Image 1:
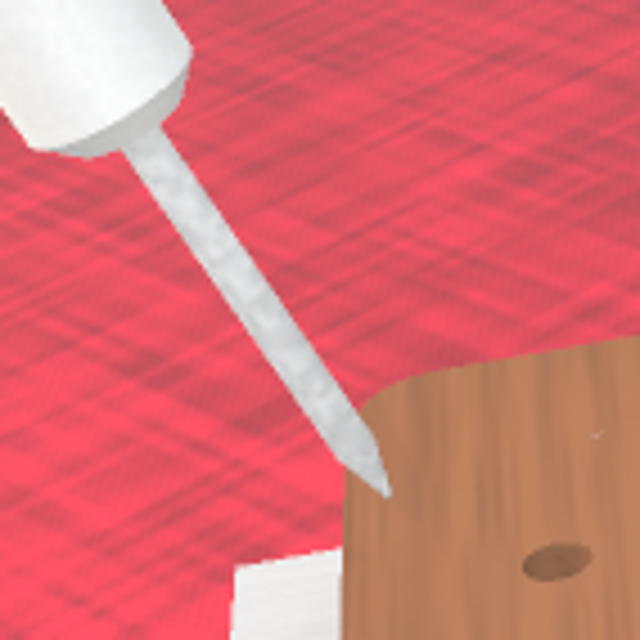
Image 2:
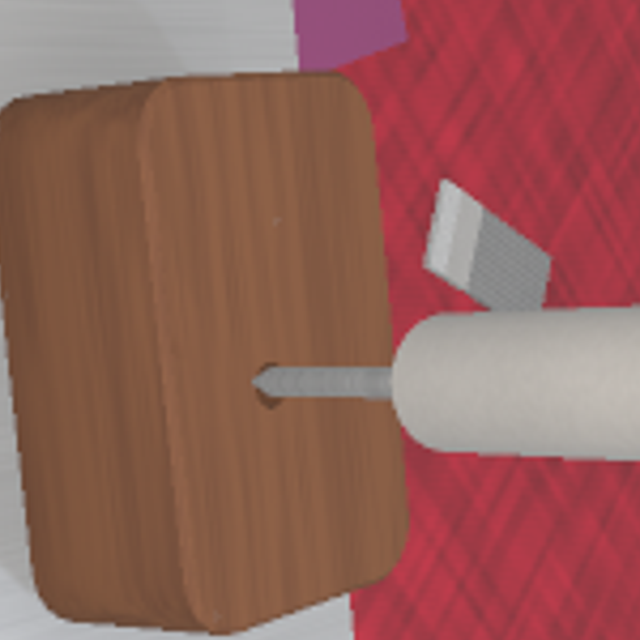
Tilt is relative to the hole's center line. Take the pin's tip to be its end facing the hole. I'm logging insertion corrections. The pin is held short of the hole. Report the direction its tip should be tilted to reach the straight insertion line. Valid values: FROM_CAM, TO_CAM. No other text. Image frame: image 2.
TO_CAM
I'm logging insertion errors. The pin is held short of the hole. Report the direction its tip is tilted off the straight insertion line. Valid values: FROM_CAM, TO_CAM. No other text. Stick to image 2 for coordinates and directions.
FROM_CAM
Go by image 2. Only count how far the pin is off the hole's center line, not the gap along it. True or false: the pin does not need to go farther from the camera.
False
